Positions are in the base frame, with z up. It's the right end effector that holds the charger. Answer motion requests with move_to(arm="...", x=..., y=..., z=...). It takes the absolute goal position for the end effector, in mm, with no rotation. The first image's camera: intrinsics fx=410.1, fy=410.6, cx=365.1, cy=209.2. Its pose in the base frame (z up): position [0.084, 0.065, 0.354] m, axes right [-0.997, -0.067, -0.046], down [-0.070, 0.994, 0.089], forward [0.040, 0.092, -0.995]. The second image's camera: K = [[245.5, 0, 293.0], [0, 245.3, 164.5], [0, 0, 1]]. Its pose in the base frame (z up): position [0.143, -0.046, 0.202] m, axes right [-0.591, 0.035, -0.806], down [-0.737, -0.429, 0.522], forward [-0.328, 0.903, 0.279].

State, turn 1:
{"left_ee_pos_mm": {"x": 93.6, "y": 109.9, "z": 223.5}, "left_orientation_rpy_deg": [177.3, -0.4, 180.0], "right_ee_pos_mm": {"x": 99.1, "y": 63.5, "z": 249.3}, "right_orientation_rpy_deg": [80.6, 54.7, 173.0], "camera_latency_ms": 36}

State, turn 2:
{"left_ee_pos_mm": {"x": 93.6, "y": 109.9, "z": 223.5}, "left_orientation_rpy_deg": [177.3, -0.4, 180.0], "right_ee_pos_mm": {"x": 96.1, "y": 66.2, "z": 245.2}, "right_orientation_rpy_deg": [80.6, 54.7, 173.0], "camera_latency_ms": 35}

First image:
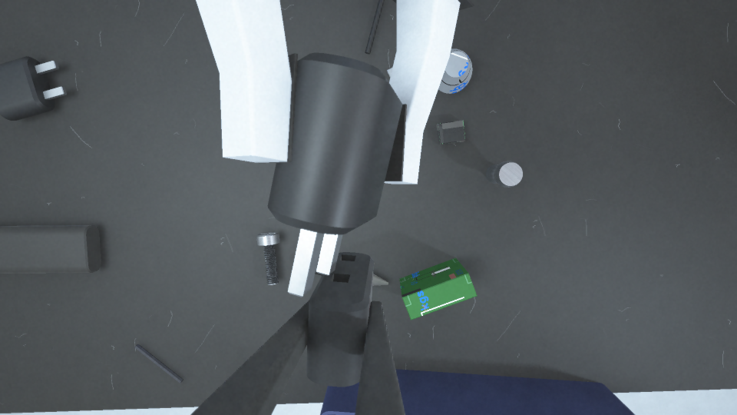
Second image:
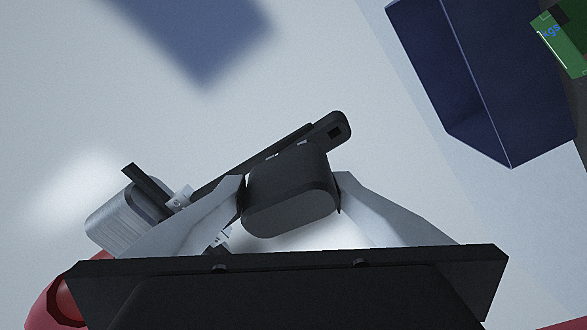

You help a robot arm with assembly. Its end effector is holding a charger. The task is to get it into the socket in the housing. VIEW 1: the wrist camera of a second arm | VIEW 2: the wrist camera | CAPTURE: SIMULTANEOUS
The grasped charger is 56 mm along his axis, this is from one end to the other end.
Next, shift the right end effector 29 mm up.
move_to(arm="right", x=96.1, y=66.2, z=274.2)

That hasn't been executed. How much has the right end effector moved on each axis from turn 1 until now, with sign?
{"x": -3.0, "y": 2.7, "z": -4.1}

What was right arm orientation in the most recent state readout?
[80.6, 54.7, 173.0]
